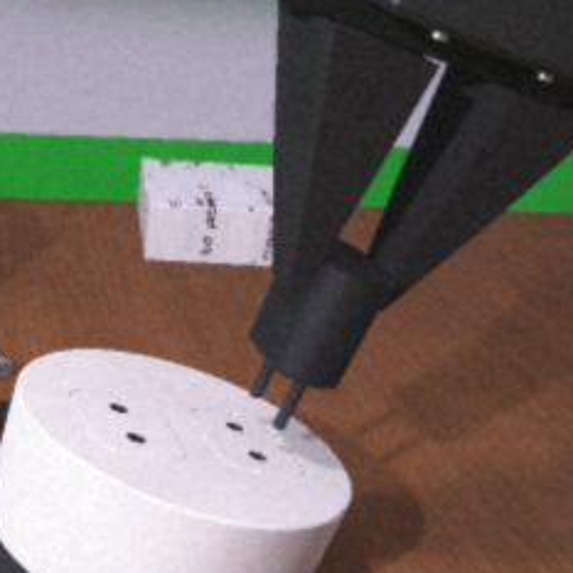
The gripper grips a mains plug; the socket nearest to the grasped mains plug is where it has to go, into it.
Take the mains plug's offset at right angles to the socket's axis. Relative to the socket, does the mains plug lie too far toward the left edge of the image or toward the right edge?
It lies too far toward the right edge.

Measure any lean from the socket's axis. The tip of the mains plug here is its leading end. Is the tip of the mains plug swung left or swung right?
It's swung left.

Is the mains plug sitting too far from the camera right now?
Yes

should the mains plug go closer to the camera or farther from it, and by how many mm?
closer to the camera, 10 mm
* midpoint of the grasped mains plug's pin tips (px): (265, 411)
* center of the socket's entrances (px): (245, 441)
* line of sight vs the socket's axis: 69 degrees
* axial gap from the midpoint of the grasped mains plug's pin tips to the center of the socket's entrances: 8 mm
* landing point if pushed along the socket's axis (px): (256, 433)
